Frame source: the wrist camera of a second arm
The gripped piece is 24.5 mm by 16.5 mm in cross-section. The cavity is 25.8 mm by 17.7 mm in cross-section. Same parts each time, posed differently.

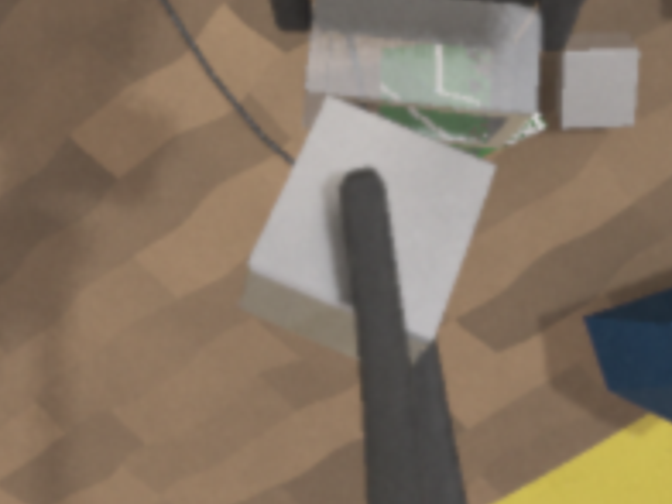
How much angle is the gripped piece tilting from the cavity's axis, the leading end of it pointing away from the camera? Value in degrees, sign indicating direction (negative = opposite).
19
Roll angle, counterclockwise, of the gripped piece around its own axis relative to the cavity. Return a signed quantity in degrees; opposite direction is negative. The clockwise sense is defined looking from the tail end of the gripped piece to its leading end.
-2
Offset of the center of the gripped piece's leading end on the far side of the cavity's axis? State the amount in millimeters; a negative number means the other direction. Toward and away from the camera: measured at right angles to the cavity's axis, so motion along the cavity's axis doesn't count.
-4.0
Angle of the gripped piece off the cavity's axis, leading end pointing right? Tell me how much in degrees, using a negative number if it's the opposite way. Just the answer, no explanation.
15
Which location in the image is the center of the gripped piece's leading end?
x=400, y=155
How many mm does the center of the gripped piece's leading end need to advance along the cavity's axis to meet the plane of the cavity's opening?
5.8 mm

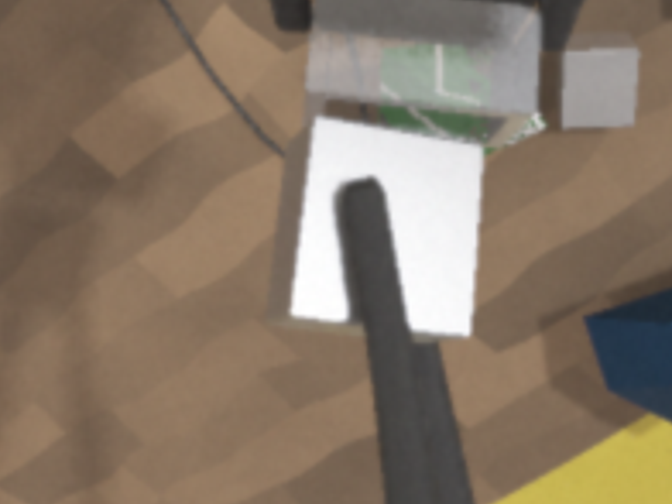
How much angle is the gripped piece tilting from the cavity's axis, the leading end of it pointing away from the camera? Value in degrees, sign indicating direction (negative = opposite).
3
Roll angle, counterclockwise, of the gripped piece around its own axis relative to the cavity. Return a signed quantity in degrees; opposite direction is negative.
-13
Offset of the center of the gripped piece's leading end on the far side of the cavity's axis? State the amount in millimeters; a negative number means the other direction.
-0.3
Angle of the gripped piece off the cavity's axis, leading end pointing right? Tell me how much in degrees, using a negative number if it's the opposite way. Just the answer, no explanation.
0
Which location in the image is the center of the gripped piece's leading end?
x=382, y=141
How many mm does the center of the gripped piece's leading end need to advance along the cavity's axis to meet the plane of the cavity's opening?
3.3 mm

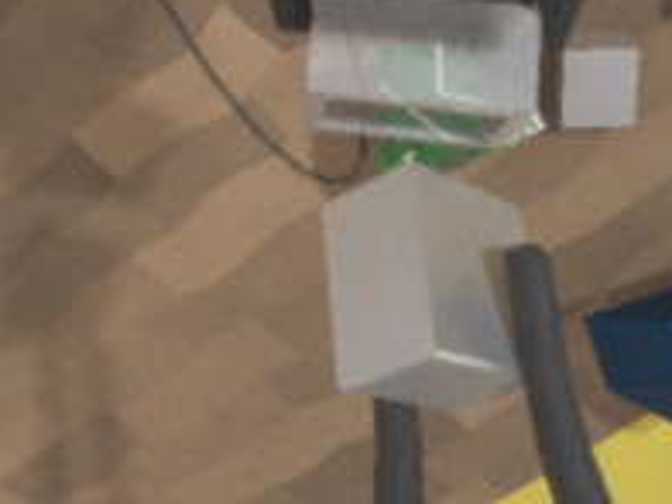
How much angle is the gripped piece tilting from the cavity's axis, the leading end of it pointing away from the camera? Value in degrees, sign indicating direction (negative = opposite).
18
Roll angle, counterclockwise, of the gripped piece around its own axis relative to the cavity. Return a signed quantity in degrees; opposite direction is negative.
-42
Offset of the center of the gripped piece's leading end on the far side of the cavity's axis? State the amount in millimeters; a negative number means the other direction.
0.3
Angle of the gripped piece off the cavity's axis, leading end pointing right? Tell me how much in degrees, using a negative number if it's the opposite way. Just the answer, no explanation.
-11
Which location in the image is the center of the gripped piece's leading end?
x=422, y=203
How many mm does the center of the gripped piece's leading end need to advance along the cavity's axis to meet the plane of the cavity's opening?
11.7 mm

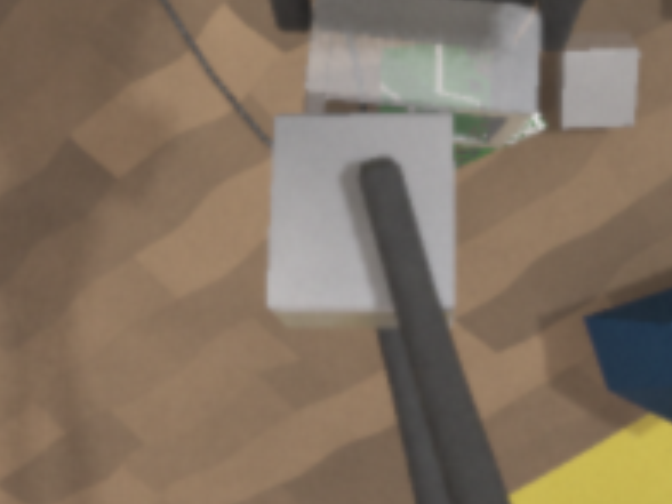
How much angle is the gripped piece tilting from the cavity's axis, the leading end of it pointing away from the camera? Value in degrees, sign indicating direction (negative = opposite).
6
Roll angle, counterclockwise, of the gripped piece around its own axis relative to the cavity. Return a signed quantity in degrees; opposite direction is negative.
8
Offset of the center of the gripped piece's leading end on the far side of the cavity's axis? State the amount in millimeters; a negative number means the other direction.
-0.7
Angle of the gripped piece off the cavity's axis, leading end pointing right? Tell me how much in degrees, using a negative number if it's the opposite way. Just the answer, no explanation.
-5
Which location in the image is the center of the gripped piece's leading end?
x=366, y=130
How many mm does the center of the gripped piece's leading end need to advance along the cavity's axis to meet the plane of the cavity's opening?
1.9 mm

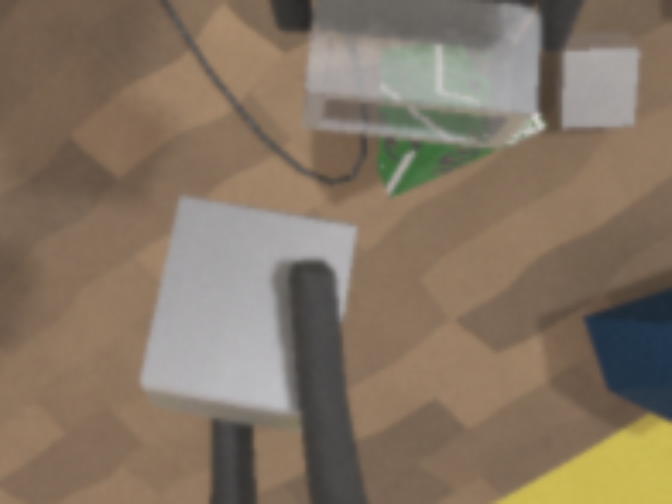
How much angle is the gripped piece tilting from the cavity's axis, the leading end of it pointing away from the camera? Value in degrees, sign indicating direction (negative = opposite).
12
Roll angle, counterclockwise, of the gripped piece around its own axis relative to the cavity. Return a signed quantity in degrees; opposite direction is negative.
0
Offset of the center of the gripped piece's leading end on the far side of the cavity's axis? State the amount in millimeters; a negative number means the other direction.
2.1
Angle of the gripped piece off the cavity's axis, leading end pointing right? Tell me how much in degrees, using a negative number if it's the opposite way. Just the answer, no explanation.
3
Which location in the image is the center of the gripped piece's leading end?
x=267, y=227
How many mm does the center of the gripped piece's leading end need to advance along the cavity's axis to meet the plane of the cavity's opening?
17.1 mm

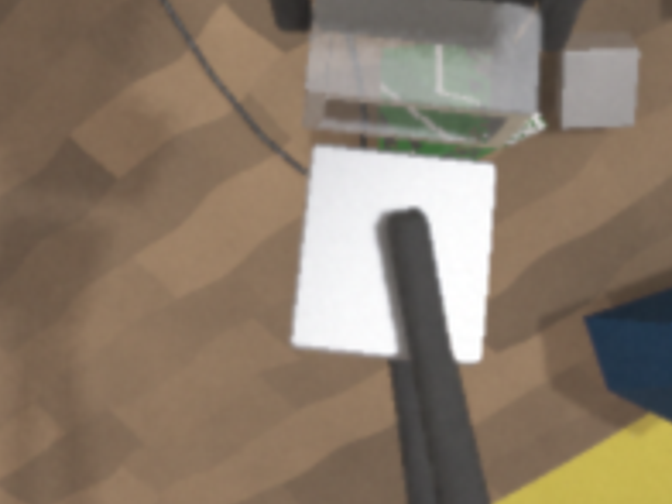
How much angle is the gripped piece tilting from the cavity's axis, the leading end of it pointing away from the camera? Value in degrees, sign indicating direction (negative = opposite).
0
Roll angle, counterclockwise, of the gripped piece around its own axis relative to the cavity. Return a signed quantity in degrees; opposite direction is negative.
-2
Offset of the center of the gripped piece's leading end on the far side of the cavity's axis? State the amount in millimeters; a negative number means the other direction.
-2.0
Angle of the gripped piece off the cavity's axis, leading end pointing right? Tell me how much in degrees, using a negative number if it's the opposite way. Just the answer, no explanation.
0
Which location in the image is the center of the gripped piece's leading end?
x=397, y=163
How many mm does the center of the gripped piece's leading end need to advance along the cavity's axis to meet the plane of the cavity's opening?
6.6 mm

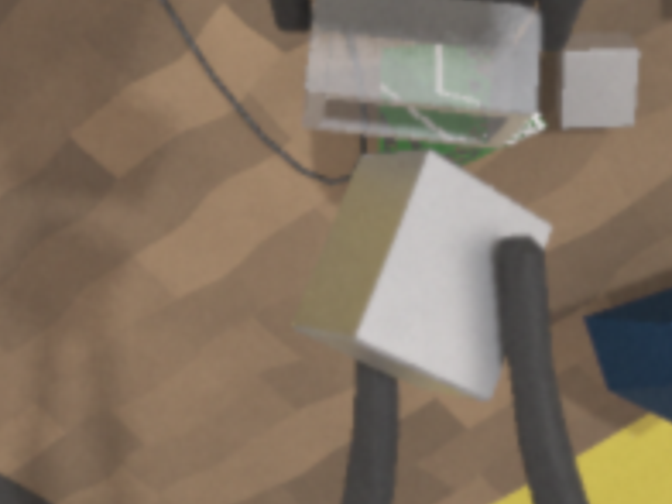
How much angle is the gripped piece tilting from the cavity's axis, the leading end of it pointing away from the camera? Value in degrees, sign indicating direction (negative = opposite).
7
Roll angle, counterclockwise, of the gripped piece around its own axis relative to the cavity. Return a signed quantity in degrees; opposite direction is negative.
-31
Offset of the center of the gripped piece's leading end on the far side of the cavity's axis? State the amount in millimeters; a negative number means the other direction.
0.9
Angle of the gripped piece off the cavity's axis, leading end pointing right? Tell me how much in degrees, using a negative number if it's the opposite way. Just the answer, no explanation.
15
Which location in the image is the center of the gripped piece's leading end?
x=457, y=188
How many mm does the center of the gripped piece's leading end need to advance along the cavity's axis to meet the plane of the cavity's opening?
9.0 mm

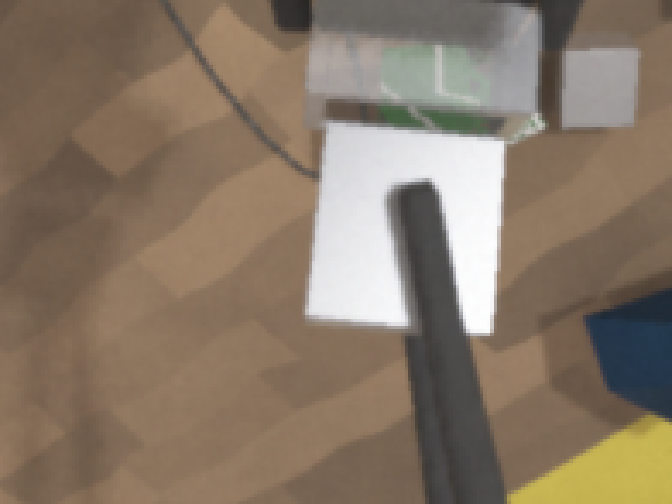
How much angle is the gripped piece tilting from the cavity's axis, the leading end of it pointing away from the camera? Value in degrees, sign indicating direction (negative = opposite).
0
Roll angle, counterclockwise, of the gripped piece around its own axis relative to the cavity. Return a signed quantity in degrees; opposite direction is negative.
0
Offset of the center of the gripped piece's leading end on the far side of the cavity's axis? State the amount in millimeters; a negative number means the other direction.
0.0
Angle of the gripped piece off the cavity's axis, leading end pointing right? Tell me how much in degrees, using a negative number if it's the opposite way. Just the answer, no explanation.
0
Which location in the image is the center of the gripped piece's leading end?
x=409, y=140
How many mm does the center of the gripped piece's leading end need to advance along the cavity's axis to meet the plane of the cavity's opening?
2.6 mm
